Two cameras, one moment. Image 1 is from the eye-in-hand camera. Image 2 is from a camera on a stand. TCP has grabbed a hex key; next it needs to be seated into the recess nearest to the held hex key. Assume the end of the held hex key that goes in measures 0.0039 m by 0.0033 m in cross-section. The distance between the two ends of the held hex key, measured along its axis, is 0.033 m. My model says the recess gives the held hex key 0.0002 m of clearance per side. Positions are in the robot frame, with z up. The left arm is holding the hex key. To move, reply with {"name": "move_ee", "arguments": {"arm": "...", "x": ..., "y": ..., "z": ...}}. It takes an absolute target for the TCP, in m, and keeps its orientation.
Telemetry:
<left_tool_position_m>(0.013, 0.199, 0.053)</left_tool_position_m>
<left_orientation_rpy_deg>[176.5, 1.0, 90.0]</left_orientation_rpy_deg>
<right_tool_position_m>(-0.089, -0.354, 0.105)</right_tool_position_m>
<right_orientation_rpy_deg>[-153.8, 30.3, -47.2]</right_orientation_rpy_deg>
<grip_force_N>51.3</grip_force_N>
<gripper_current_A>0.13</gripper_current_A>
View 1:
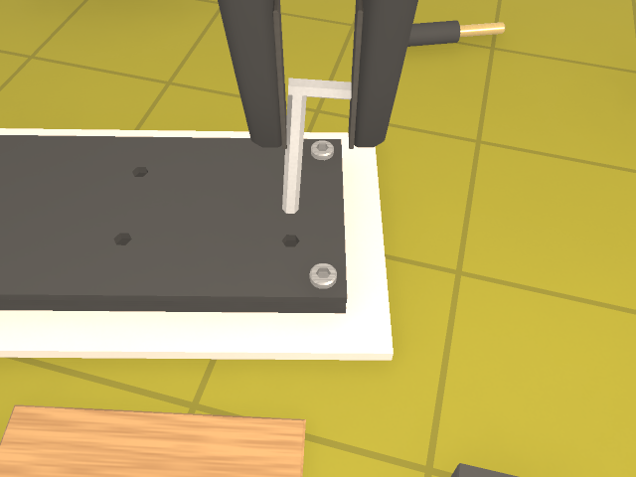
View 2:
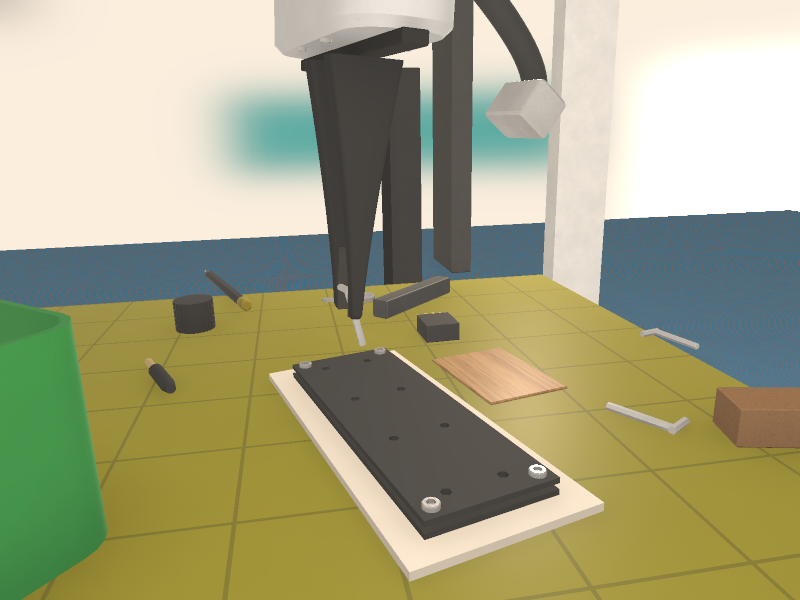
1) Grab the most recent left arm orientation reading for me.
[176.5, 1.0, 90.0]

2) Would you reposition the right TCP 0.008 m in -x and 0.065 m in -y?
{"name": "move_ee", "arguments": {"arm": "right", "x": -0.097, "y": -0.419, "z": 0.105}}
